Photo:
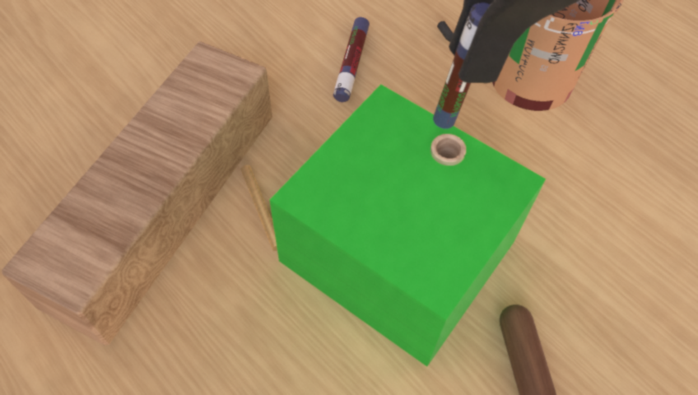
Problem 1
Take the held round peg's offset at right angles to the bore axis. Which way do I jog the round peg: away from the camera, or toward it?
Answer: toward
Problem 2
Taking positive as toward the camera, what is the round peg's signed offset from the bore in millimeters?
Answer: -3.8 mm
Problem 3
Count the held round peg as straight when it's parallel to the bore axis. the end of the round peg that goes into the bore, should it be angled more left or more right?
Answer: right
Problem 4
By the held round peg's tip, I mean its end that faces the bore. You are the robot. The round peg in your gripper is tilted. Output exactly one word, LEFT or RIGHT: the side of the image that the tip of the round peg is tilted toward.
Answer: LEFT
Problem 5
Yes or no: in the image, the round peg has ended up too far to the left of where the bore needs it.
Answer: Yes
